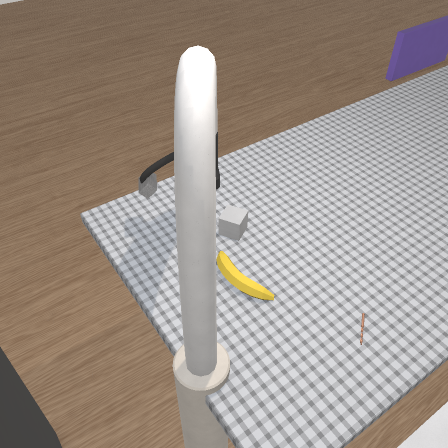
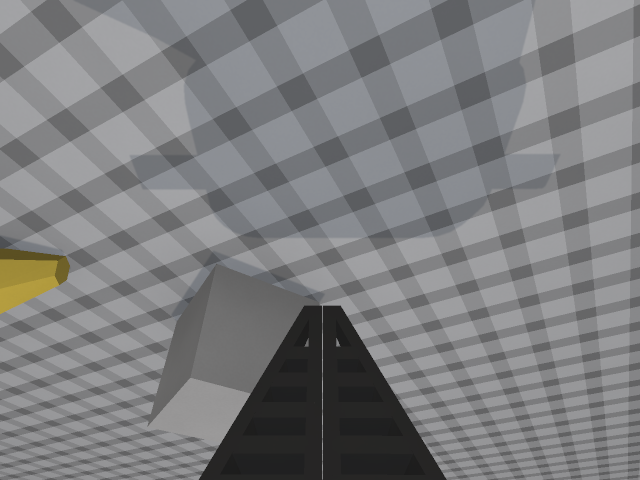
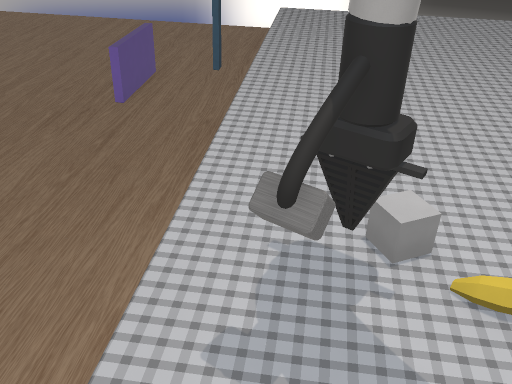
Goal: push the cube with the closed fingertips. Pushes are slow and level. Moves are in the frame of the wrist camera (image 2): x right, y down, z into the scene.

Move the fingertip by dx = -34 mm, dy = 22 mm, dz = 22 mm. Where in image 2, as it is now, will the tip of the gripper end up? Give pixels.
(220, 365)

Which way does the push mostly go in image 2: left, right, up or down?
left

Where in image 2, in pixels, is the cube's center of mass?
(238, 360)

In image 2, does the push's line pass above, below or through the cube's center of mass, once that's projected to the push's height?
Above it

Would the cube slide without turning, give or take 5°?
No.
